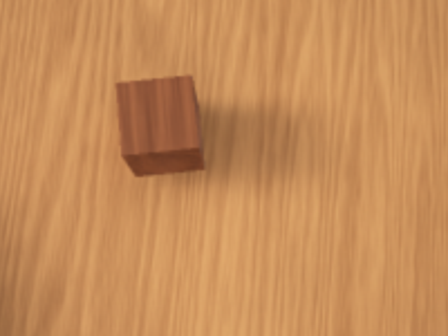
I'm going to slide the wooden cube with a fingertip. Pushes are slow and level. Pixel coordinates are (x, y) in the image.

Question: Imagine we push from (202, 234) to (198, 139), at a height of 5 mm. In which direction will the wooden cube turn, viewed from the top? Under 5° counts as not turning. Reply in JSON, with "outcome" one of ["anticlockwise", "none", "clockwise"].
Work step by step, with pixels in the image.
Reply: In the image, it goes mostly up.
The center of mass is at (162, 128). Projected to the push's height, it's at (165, 135).
The push's line passes right of the center of mass.
Pushing up, right of the center of mass, turns it counterclockwise.
Answer: {"outcome": "anticlockwise"}
